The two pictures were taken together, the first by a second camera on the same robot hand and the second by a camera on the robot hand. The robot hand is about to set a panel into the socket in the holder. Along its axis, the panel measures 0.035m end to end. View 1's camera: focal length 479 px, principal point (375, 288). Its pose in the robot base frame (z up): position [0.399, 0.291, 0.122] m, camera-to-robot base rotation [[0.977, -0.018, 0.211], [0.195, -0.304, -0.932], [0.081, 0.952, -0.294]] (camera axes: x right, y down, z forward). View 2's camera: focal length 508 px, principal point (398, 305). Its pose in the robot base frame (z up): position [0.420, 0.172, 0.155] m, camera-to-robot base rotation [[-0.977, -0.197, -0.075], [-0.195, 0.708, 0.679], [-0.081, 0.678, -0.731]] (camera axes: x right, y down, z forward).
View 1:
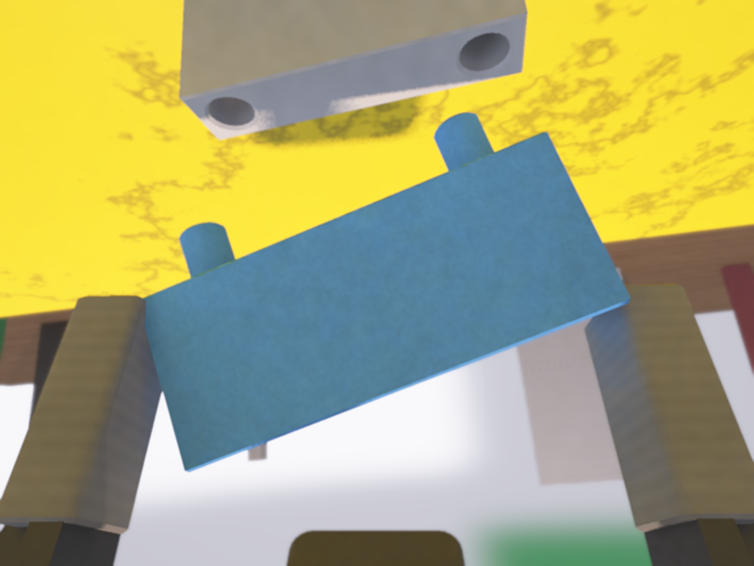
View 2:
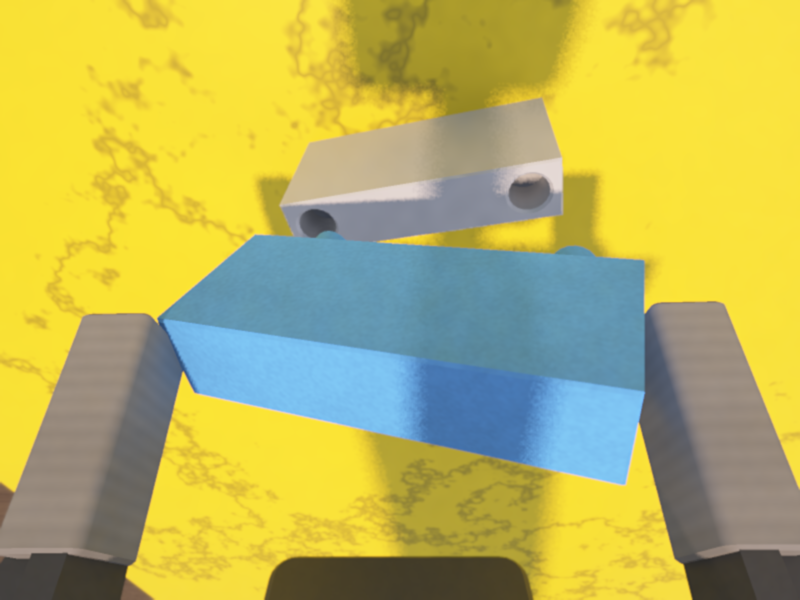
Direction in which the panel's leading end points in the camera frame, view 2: [0.35, -0.58, 0.73]
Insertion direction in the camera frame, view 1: [-0.08, -0.95, 0.29]

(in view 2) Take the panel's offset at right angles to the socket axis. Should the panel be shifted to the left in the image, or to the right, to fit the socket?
It should be shifted to the left.

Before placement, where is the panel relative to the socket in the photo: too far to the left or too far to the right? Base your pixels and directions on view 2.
It's too far to the right.
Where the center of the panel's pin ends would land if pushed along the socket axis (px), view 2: (445, 205)
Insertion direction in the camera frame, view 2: [0.08, -0.68, 0.73]

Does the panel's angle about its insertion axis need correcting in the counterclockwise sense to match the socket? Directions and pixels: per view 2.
Yes.

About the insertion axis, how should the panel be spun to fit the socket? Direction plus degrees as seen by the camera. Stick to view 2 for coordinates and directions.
CCW 4°
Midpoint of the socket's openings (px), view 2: (418, 210)

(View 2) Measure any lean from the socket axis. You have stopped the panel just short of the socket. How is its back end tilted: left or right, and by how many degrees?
Left, 16°

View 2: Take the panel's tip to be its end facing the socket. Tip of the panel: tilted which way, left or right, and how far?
16° to the right
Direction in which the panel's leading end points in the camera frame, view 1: [-0.35, -0.91, 0.20]

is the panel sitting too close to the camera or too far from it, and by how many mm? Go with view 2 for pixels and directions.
too close to the camera, 1.4 mm
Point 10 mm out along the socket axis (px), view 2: (415, 240)

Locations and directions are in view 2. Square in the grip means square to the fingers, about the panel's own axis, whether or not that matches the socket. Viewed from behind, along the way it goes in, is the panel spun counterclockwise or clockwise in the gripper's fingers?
counterclockwise
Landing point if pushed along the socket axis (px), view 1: (320, 94)
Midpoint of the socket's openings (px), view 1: (351, 86)

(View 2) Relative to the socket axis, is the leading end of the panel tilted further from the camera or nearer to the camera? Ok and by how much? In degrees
4° further
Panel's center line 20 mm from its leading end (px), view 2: (404, 324)
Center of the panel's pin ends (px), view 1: (325, 178)
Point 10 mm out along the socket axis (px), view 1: (355, 139)
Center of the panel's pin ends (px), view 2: (443, 254)

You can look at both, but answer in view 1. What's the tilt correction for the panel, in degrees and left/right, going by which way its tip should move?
16° right

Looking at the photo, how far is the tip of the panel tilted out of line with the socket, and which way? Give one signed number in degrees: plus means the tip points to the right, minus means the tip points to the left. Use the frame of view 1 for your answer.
-16°
